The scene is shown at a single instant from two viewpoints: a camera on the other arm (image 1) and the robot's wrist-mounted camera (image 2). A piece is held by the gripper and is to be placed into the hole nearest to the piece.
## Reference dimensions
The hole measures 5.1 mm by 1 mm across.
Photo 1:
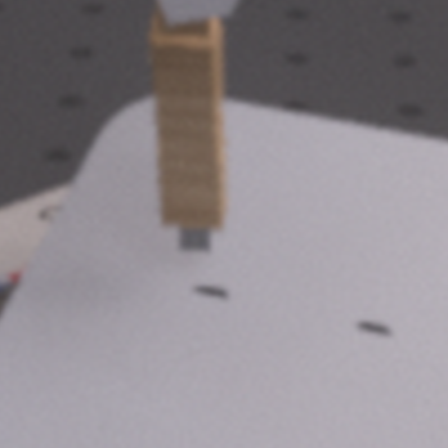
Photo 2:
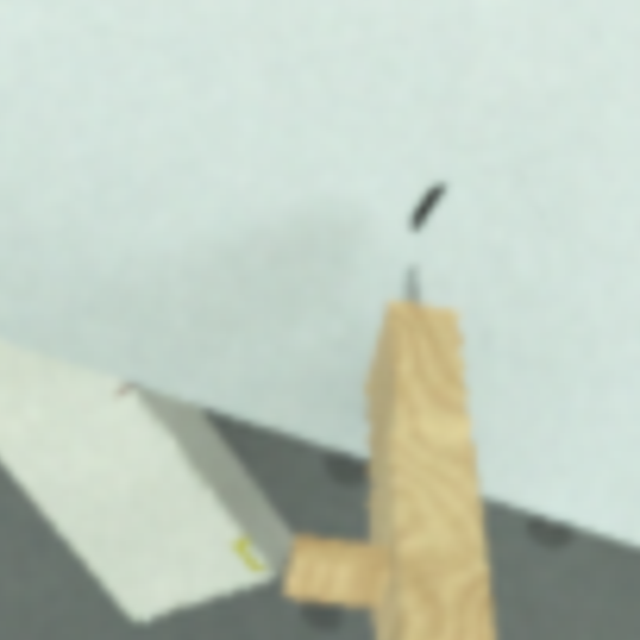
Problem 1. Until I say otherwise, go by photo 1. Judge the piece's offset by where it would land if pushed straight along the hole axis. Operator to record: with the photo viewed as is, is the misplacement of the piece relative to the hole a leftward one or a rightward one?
Leftward
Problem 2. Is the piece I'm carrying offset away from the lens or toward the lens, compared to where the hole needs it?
It's offset away from the lens.
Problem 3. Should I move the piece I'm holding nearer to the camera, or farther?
I should move it nearer.
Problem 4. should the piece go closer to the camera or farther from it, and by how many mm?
closer to the camera, 2 mm
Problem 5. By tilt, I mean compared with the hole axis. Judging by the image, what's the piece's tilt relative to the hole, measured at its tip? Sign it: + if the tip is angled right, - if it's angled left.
-5°
